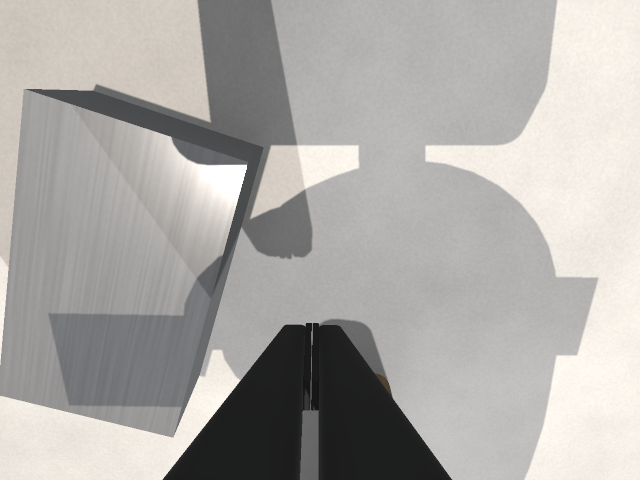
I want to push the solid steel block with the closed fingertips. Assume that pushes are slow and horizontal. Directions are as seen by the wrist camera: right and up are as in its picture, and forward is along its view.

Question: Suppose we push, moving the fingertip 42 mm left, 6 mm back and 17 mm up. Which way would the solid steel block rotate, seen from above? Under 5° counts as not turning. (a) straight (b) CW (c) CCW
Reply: a

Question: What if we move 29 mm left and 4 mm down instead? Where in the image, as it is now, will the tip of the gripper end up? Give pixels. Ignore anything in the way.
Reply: (203, 350)
